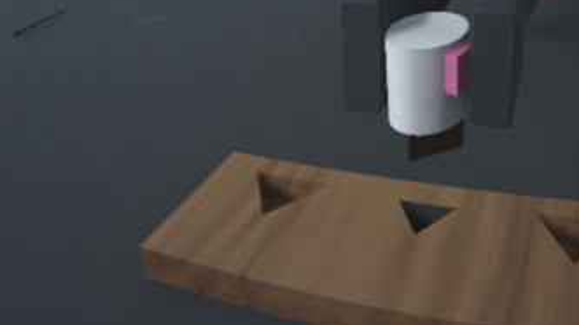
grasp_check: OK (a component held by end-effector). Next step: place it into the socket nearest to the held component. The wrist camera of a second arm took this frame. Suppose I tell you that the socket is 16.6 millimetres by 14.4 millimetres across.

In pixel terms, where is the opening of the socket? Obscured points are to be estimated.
(423, 214)

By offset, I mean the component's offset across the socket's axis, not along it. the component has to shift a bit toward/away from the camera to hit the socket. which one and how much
away, 14 mm

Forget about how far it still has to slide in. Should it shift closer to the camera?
No

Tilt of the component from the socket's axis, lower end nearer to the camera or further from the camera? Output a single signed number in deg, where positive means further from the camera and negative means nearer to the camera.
4

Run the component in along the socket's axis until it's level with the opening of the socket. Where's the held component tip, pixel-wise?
(425, 245)

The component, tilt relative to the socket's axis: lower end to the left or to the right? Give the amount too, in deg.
2 degrees right

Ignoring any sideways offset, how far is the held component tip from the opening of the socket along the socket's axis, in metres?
0.029 m

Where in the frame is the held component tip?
(429, 146)

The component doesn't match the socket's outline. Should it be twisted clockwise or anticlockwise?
anticlockwise

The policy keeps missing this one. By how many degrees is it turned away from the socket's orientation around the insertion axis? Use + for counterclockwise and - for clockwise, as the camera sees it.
-21°

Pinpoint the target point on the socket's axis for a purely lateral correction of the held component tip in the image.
(426, 118)
